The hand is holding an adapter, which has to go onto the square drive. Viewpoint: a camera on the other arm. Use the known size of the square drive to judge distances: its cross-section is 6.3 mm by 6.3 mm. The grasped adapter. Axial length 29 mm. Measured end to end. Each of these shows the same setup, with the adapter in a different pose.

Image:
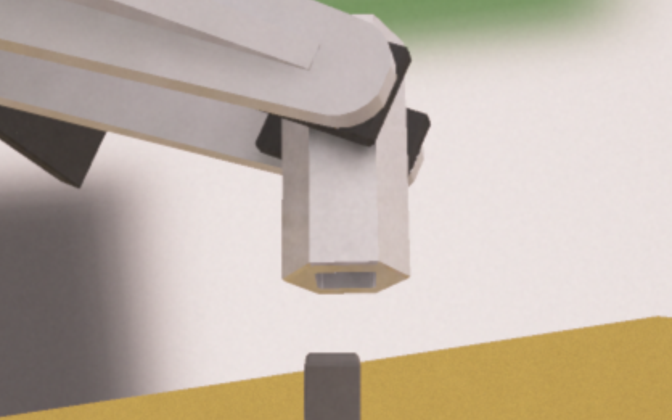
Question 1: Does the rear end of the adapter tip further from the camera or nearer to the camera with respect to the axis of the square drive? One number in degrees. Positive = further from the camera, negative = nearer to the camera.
+21

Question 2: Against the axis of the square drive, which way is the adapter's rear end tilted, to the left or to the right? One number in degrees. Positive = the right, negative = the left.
-1

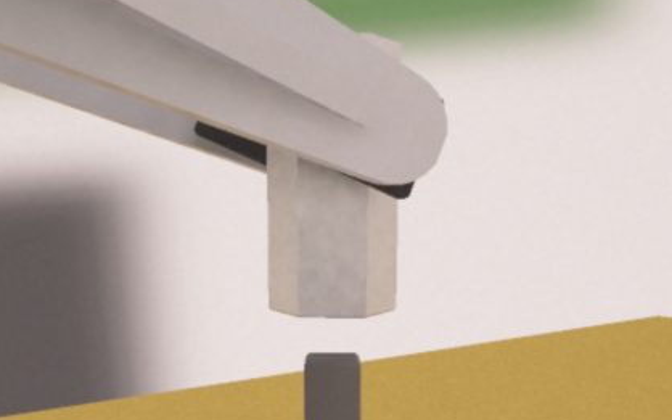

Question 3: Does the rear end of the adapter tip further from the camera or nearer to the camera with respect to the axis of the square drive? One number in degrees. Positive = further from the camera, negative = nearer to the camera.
0

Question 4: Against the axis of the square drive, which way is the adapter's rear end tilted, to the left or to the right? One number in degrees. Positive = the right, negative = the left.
0

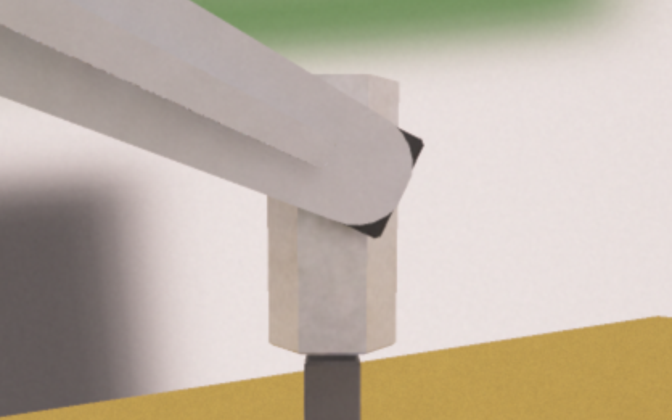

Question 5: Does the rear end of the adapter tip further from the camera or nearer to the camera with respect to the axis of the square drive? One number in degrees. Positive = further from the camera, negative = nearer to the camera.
0

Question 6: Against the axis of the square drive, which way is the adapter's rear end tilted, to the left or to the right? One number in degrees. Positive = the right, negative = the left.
0

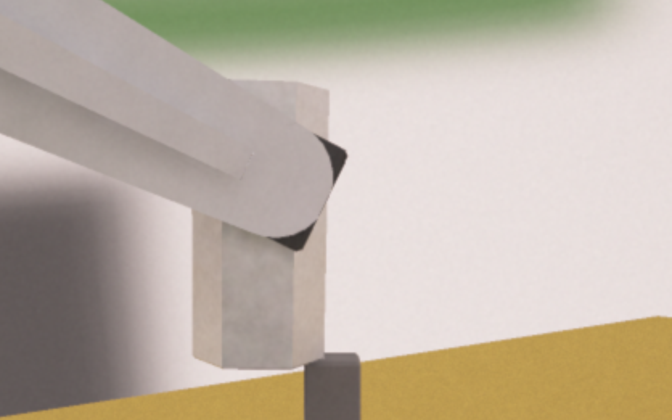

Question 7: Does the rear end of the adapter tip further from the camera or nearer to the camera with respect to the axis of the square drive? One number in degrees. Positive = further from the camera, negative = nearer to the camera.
0

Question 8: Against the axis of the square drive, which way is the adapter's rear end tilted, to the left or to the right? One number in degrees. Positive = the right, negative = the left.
+1

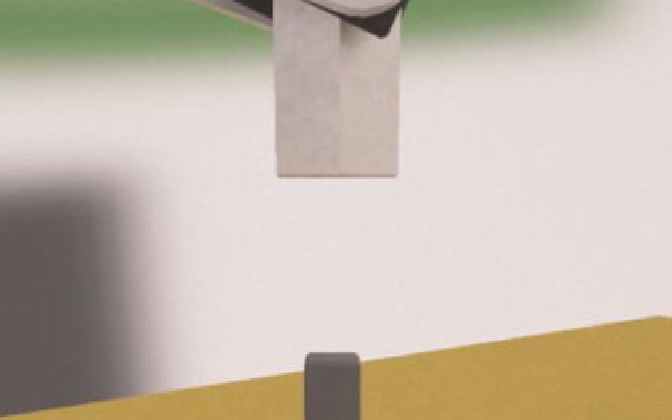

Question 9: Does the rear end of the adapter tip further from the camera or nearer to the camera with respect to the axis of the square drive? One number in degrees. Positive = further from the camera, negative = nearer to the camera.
-2

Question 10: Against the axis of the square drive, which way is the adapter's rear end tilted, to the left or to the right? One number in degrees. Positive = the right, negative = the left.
0

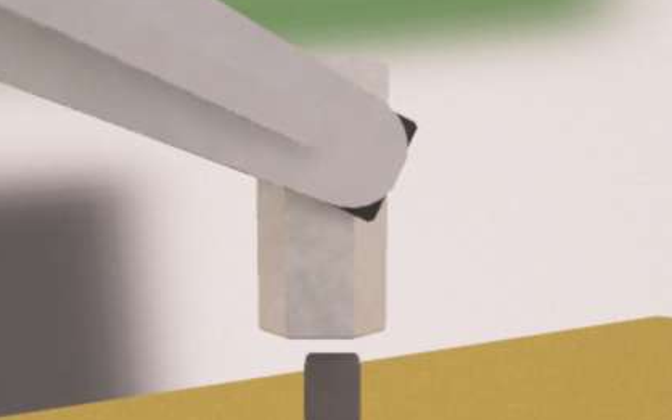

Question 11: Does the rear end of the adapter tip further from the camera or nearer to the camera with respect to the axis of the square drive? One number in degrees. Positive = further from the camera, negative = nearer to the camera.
0

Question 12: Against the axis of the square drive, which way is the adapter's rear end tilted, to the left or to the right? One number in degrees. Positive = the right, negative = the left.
0

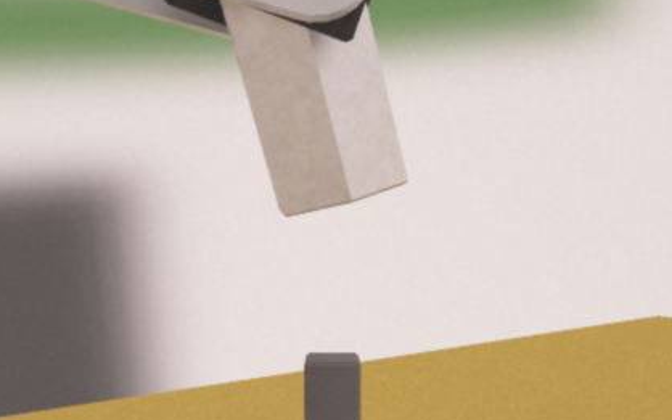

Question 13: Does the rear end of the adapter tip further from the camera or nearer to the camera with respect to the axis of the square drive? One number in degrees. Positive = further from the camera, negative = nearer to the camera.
-5

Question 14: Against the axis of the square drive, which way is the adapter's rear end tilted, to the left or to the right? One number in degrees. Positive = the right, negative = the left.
-15

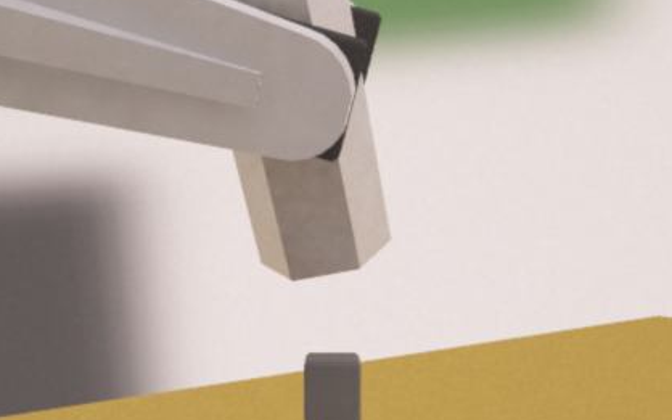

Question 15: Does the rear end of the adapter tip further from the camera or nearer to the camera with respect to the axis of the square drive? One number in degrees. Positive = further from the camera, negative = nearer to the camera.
-18

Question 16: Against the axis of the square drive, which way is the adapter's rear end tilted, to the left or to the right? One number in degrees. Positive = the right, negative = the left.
-11
